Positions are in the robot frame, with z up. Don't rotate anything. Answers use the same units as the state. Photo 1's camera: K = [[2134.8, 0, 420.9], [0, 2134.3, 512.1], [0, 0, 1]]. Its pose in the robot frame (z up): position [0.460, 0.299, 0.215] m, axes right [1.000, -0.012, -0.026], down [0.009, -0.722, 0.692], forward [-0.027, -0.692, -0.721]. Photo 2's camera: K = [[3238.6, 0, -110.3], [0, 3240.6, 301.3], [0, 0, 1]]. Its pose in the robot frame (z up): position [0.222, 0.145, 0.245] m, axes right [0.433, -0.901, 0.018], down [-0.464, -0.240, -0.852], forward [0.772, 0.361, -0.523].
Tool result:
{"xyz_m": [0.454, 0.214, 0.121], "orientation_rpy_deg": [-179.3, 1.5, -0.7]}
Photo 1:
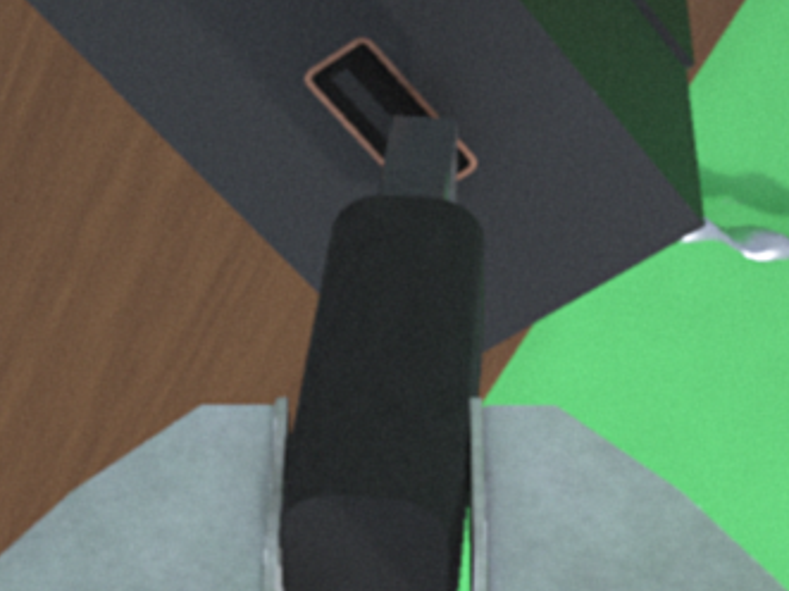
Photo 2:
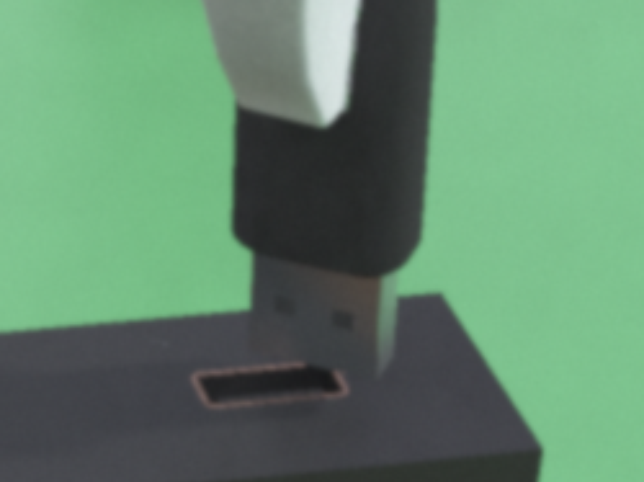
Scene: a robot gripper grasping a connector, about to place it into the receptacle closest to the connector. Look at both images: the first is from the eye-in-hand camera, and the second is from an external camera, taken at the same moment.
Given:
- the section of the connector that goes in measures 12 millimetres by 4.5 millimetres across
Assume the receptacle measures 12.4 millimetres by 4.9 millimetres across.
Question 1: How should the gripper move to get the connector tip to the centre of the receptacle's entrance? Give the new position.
[0.452, 0.218, 0.118]
